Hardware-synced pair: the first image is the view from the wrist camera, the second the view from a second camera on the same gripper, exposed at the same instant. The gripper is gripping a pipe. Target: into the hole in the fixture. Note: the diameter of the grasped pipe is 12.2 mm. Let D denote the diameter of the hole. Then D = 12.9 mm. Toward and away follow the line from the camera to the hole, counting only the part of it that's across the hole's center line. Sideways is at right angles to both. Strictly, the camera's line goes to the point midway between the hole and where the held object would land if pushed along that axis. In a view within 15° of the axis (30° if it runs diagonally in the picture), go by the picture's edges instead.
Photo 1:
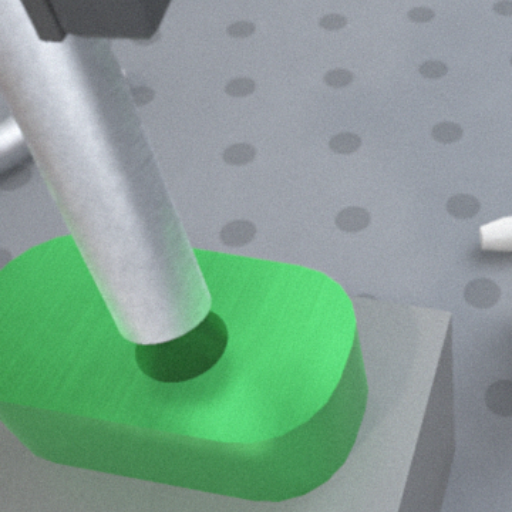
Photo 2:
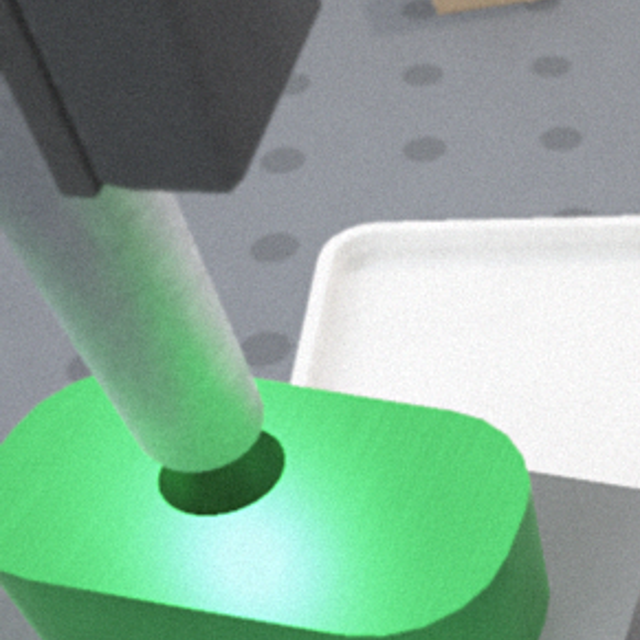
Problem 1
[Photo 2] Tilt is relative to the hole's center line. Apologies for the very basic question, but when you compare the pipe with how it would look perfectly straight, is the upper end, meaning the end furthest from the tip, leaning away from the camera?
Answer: No
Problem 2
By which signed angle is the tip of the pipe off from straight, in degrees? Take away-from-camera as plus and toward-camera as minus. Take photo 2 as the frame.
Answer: +14.7°
